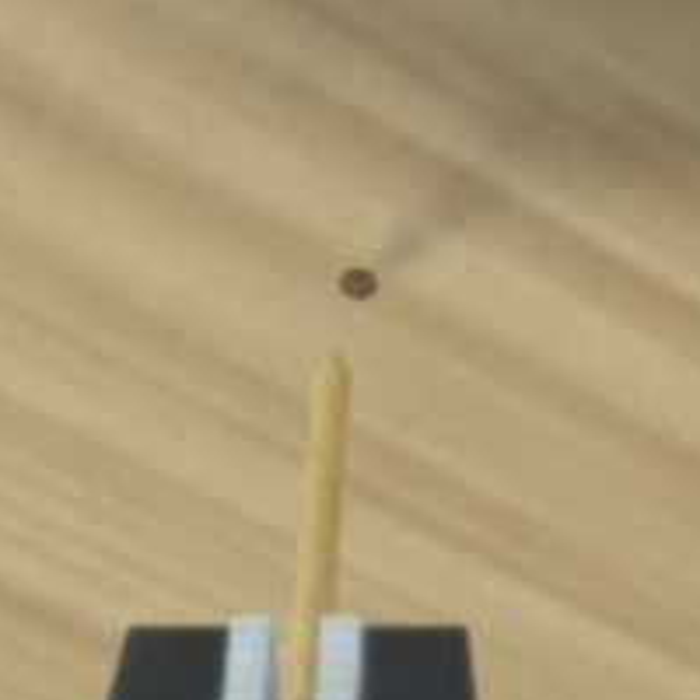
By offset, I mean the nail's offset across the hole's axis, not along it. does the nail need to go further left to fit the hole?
no
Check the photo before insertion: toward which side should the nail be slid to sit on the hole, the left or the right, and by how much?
The right, 1 mm
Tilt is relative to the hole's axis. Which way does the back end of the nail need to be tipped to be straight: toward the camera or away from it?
The back end needs to be tipped away from the camera.
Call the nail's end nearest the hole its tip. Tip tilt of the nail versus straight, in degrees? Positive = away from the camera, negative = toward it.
+4°
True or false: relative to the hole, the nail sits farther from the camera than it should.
True
